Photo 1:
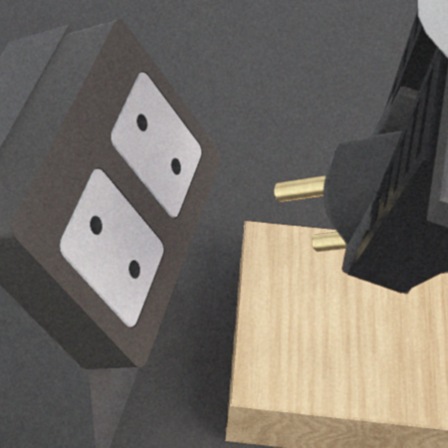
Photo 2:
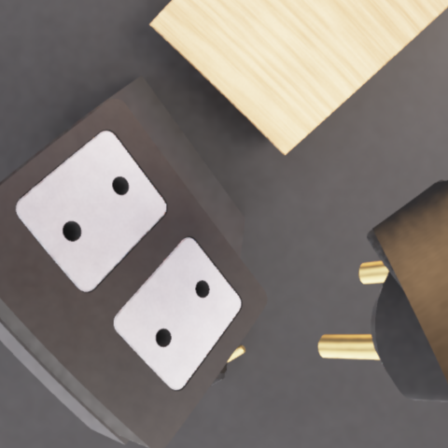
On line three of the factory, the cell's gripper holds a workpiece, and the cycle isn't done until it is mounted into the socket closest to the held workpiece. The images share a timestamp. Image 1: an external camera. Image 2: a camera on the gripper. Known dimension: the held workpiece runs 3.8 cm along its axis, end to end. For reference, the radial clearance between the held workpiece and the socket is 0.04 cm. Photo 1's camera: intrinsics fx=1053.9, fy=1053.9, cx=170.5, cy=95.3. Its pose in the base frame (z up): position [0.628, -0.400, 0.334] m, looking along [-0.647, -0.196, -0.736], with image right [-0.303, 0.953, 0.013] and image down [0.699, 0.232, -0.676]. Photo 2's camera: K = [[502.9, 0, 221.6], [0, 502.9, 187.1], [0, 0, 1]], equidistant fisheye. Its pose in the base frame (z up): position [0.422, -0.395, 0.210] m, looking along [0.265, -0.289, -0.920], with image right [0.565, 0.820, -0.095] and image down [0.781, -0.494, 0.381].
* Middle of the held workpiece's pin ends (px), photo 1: (296, 218)
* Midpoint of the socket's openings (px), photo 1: (115, 247)
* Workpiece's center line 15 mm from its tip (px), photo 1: (353, 211)
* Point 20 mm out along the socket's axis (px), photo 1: (176, 240)
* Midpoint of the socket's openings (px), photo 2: (183, 312)
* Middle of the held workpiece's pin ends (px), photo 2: (344, 308)
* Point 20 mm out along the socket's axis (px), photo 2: (230, 312)
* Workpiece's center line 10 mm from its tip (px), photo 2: (388, 305)
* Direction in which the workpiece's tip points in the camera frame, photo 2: [-0.63, 0.19, 0.75]
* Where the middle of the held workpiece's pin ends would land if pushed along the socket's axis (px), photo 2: (178, 313)
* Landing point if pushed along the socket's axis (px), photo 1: (114, 241)
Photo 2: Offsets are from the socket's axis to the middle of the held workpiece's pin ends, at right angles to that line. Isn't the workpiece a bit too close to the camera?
Yes
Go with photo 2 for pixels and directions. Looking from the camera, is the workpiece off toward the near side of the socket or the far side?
Near side
